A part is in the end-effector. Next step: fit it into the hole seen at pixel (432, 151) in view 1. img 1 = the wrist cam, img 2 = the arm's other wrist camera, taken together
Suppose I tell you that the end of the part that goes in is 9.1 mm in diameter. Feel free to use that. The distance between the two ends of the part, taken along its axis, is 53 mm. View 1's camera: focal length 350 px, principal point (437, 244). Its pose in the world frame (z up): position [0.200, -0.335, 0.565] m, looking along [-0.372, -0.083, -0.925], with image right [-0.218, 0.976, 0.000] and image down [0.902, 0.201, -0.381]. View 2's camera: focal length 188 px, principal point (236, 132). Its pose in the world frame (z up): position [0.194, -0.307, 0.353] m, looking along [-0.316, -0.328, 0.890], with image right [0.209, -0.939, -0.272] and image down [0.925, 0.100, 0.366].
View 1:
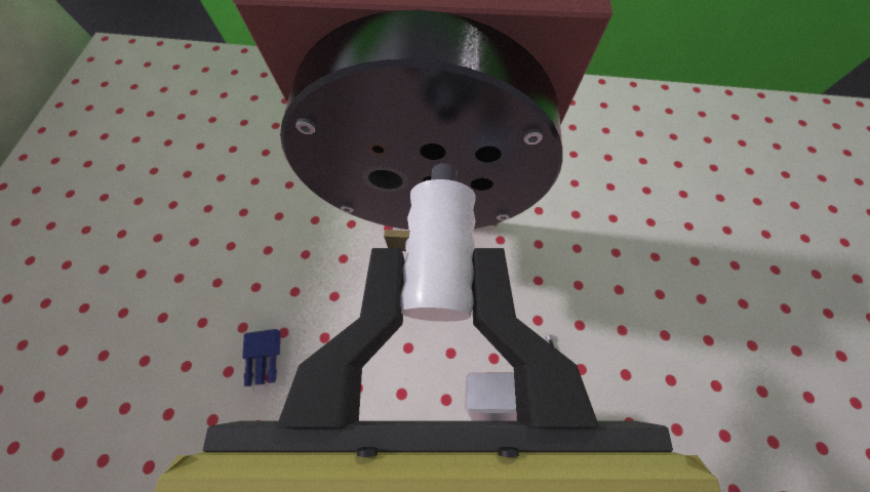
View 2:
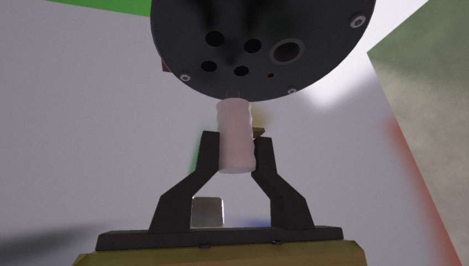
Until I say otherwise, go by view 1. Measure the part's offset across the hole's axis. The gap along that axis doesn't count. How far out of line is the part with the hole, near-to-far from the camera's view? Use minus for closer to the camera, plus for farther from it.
-6.9 mm
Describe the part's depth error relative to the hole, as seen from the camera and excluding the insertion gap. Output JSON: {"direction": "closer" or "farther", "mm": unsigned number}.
{"direction": "closer", "mm": 6.9}
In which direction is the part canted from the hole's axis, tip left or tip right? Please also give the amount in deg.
0°
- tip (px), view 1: (444, 170)
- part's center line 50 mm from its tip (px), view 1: (436, 305)
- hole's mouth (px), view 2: (241, 71)
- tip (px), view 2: (232, 92)
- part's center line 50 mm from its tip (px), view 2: (236, 165)
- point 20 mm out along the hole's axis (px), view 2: (243, 96)
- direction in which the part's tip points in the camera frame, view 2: [-0.05, -0.93, 0.37]
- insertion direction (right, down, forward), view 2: [-0.05, -0.93, 0.37]
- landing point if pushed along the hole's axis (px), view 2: (231, 76)
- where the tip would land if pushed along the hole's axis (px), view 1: (446, 141)
